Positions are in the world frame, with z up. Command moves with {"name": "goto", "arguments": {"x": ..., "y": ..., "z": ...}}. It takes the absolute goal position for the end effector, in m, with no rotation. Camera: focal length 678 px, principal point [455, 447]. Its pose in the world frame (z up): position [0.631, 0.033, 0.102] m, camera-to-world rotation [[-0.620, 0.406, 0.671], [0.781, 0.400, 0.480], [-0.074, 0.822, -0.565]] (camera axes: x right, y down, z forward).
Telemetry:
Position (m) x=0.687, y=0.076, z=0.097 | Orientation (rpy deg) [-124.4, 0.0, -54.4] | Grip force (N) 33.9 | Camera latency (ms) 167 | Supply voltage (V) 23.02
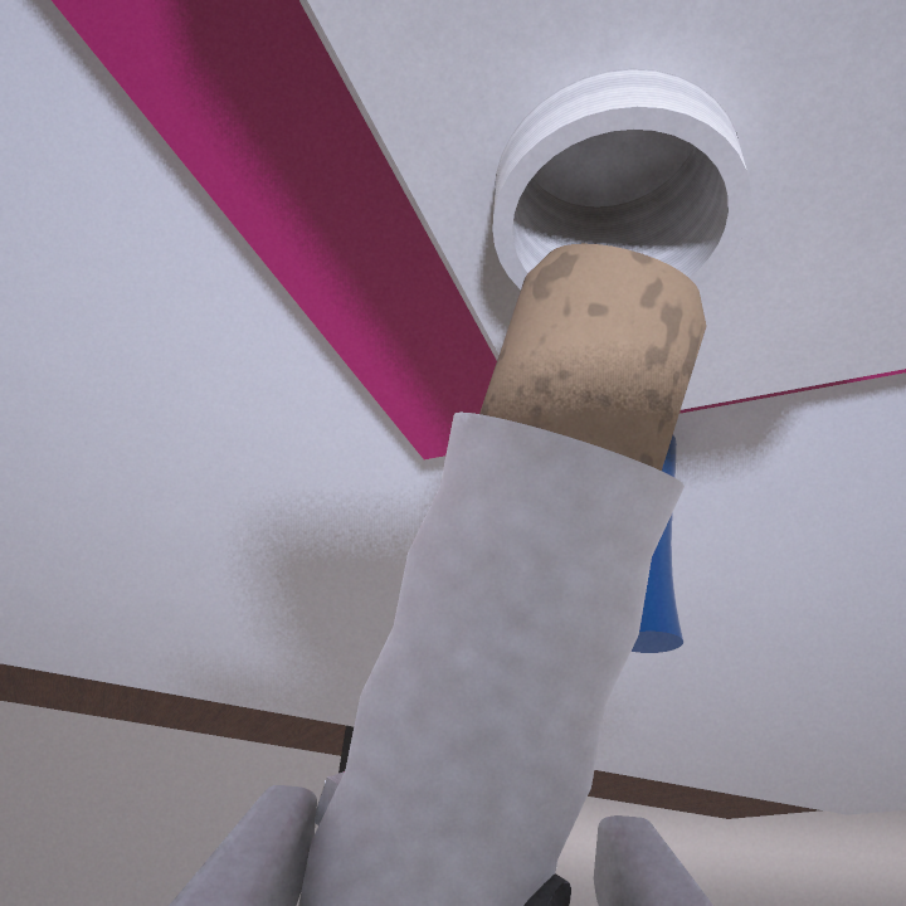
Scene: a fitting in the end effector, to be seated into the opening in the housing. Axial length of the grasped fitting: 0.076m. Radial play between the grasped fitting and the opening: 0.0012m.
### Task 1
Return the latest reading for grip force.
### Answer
33.9 N

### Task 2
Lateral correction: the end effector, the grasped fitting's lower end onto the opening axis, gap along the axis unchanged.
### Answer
{"name": "goto", "arguments": {"x": 0.685, "y": 0.074, "z": 0.097}}

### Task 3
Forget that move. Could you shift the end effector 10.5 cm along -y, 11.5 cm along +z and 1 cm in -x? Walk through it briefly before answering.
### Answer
Now at x=0.687, y=0.076, z=0.097
Move by x=-0.010, y=-0.105, z=0.115
x: 0.687 - 0.010 = 0.677
y: 0.076 - 0.105 = -0.029
z: 0.097 + 0.115 = 0.212
=> {"name": "goto", "arguments": {"x": 0.677, "y": -0.029, "z": 0.212}}
